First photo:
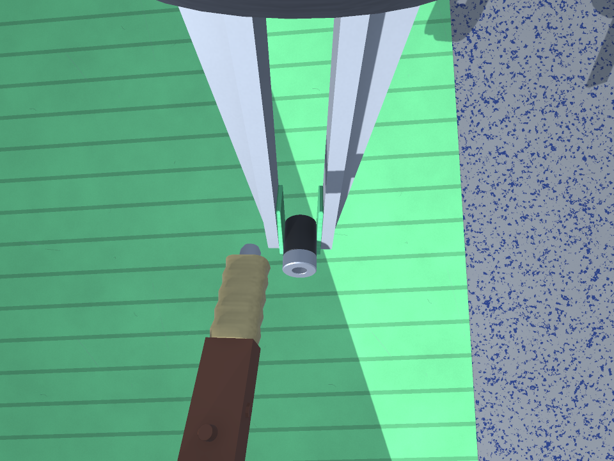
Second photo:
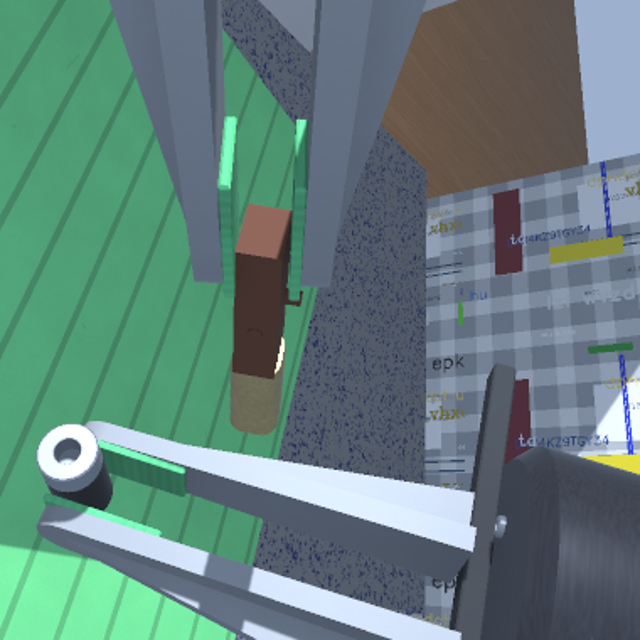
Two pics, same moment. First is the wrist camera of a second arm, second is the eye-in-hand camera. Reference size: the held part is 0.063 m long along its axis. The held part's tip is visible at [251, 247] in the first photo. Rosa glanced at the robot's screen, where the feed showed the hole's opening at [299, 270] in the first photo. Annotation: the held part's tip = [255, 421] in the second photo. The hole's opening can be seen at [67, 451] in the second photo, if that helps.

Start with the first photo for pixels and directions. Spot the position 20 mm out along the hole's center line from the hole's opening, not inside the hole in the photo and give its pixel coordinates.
[298, 317]
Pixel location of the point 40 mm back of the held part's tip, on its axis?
[223, 402]
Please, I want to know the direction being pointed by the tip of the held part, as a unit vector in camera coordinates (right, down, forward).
[0.07, -0.82, 0.56]
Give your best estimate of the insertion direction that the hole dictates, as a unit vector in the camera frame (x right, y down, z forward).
[0.02, -0.84, 0.54]
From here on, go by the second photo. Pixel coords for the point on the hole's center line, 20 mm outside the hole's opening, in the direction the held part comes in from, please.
[50, 409]
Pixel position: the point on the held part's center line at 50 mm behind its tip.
[262, 278]
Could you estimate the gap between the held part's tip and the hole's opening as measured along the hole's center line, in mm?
13.0 mm
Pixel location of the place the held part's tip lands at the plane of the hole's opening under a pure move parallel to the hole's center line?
[256, 448]
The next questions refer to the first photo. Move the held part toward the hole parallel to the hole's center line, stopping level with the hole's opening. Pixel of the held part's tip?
[255, 211]
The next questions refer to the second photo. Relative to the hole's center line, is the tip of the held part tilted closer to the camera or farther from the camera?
closer
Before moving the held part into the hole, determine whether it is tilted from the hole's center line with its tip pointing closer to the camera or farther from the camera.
closer
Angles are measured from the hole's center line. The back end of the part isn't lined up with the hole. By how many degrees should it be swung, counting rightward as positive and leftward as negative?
-2.9°
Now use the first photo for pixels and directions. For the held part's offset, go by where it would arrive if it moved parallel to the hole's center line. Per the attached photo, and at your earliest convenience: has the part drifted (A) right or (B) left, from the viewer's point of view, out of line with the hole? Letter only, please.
B
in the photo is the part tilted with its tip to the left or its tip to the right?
right
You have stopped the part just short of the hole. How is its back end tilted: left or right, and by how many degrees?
Left, 3.0°
